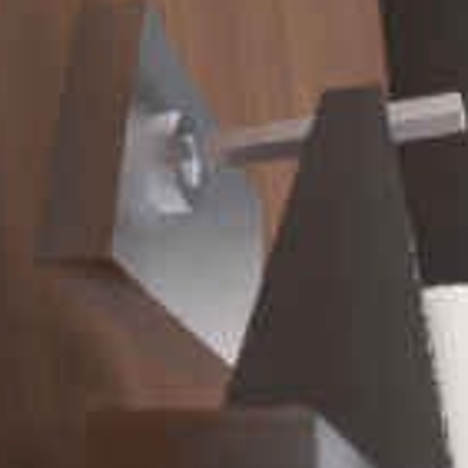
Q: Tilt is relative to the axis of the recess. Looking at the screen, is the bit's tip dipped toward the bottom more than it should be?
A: Yes

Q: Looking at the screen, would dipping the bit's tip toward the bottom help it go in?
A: No

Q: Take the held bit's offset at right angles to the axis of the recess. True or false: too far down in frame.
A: False

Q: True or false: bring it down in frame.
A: True
